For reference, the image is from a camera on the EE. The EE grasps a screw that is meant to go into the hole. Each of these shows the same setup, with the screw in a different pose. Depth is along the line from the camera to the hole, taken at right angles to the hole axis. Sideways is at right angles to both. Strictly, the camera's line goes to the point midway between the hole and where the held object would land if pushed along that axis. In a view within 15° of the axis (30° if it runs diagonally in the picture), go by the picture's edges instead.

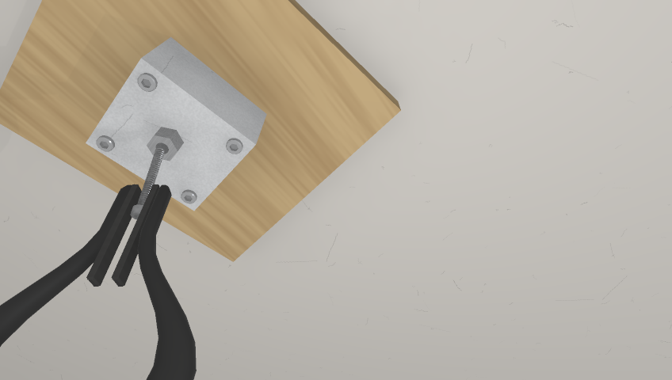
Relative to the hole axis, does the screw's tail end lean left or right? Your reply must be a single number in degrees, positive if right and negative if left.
14
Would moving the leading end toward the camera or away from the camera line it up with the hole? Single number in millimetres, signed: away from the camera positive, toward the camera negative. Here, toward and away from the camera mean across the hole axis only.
0
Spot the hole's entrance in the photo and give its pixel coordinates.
(162, 148)
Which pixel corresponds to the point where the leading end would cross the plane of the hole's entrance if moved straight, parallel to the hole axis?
(162, 147)

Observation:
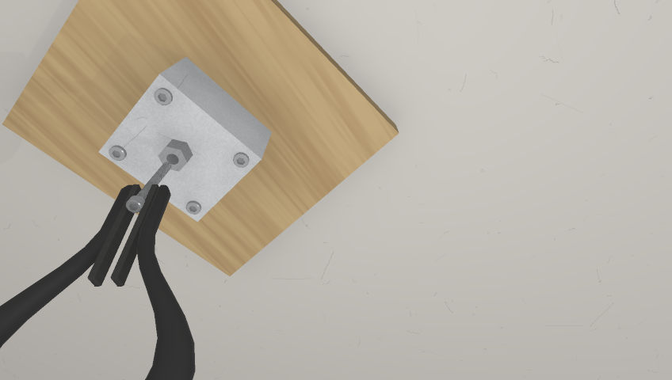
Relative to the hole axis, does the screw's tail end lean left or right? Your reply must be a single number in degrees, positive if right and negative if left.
0
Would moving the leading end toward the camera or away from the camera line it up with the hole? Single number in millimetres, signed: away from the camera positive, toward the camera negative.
0
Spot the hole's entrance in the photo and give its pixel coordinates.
(172, 159)
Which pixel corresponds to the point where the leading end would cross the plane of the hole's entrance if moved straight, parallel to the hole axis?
(172, 159)

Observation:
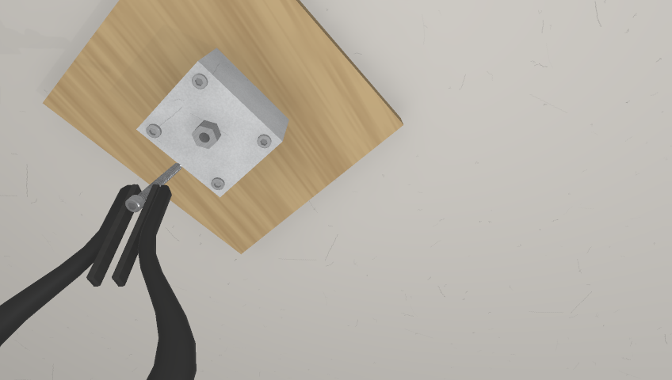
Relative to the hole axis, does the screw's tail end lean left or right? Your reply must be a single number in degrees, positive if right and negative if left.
-9
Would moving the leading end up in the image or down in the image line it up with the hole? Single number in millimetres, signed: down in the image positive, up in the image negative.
0
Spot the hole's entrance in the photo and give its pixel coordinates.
(204, 137)
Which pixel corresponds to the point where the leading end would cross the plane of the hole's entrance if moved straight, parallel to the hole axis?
(199, 138)

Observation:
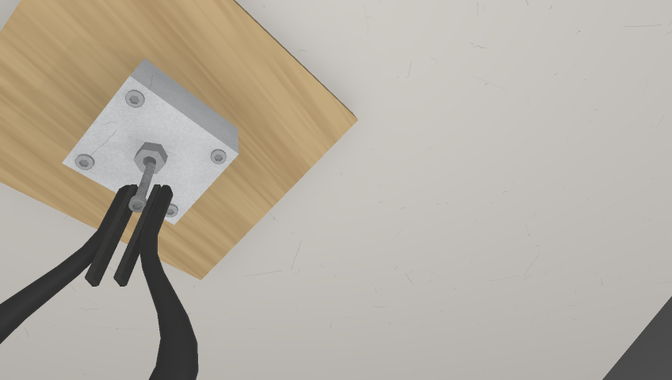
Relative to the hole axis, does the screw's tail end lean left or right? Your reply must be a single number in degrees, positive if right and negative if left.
1
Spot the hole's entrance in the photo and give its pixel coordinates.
(149, 162)
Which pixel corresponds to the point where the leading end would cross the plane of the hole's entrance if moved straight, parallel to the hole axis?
(152, 161)

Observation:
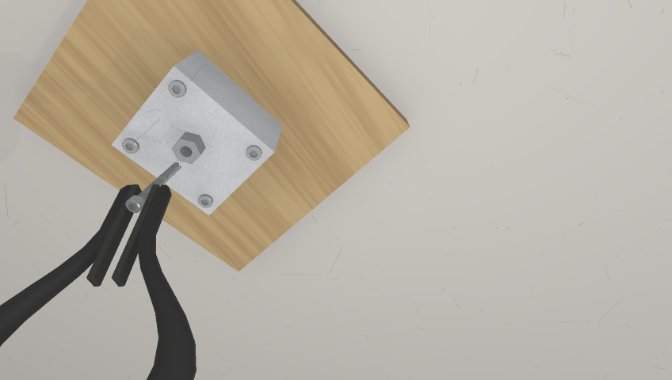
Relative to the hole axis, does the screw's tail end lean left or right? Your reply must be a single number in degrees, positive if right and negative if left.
-6
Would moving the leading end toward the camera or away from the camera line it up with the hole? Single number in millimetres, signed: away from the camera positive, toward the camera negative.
-3
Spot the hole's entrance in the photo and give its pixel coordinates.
(186, 151)
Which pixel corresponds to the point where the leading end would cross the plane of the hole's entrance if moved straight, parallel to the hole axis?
(183, 157)

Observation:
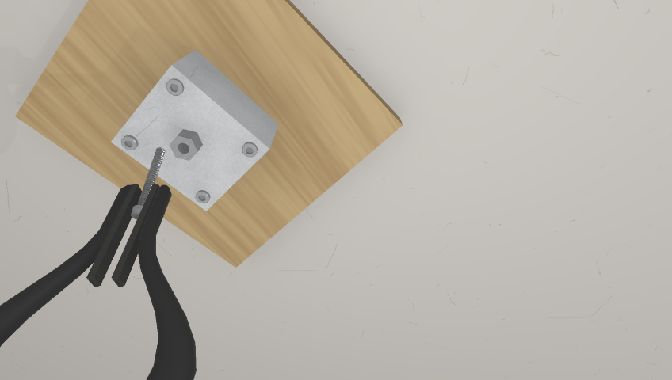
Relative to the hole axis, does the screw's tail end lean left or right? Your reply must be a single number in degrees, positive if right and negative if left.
17
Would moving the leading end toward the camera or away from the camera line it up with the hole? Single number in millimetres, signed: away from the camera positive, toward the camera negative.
1
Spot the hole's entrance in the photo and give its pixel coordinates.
(183, 148)
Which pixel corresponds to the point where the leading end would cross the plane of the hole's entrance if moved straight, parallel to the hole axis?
(173, 136)

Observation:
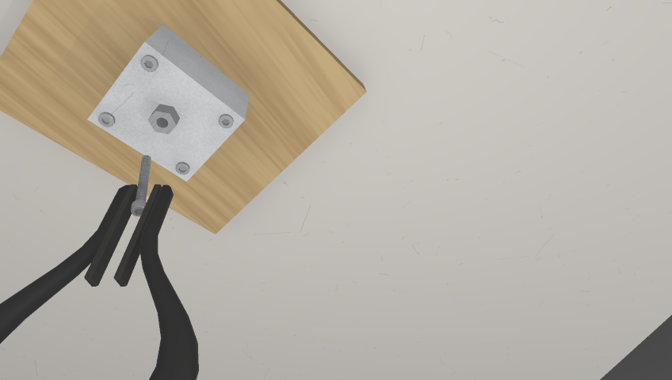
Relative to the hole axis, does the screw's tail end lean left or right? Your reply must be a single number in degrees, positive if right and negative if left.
11
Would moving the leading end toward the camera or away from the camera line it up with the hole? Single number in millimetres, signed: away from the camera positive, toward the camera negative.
-2
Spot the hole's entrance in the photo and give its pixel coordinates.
(162, 122)
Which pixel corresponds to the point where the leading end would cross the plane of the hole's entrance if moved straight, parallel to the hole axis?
(163, 128)
